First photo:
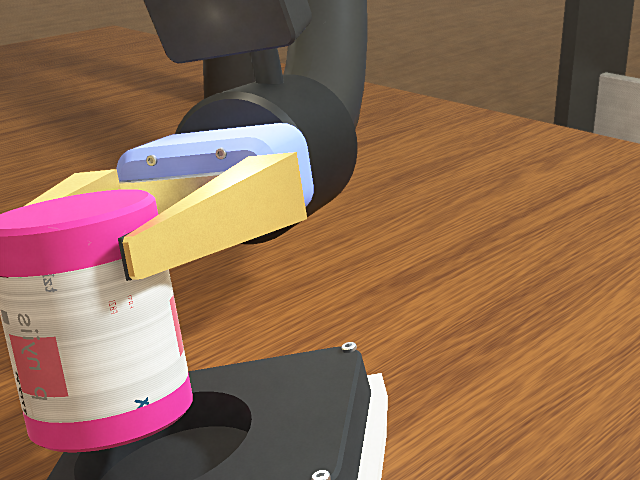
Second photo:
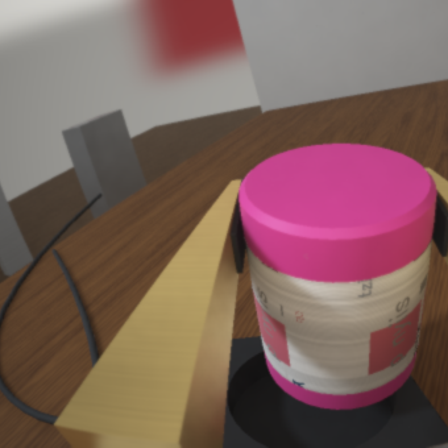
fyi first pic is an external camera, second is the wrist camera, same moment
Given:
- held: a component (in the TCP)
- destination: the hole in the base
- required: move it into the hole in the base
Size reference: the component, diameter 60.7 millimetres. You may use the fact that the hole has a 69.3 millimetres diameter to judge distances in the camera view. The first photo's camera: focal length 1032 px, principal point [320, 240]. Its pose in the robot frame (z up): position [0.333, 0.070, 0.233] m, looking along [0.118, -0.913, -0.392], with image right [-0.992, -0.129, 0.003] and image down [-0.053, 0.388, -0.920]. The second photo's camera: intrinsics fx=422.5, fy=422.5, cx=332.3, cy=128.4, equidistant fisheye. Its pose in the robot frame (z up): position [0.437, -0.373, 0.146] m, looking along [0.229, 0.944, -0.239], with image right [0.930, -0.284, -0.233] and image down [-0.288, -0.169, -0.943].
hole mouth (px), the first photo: [163, 441]
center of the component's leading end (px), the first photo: [112, 418]
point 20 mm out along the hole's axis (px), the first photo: [146, 396]
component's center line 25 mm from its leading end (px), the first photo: [99, 354]
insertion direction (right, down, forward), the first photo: [0.25, 0.90, 0.35]
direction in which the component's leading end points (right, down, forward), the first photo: [0.15, 0.96, 0.22]
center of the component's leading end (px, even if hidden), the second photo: [341, 351]
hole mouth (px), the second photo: [311, 391]
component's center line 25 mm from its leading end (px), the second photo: [340, 309]
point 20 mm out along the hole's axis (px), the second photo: [310, 356]
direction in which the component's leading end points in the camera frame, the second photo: [0.02, 0.94, 0.33]
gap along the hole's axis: 15.8 mm
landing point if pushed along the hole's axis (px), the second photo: [340, 378]
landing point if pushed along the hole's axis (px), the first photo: [125, 453]
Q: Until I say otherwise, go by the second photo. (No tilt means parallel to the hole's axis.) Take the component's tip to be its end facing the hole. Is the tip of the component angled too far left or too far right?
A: Too far right
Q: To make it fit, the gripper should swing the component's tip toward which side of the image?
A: Left
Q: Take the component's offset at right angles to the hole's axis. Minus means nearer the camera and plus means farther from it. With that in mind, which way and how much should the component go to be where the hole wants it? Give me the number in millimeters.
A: -8.2 mm
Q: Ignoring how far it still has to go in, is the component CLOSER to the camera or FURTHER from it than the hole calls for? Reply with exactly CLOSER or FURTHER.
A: FURTHER
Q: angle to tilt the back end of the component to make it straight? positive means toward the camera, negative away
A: -9.6°
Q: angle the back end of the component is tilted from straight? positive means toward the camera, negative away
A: +9.6°
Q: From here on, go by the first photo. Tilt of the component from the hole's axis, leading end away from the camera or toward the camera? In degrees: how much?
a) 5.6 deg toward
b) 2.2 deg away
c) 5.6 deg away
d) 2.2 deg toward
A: a
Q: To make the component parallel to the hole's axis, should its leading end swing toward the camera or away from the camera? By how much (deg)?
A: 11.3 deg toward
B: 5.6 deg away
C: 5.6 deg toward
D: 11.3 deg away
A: B
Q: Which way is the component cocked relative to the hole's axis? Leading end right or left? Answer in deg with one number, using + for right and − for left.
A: -8.1
